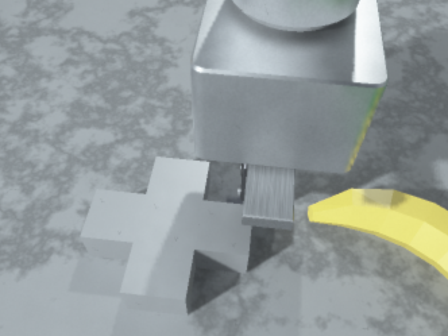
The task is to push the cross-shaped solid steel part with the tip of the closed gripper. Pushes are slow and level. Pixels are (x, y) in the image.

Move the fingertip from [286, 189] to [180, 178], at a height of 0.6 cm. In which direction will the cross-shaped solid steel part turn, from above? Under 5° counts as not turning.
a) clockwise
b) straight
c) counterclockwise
c
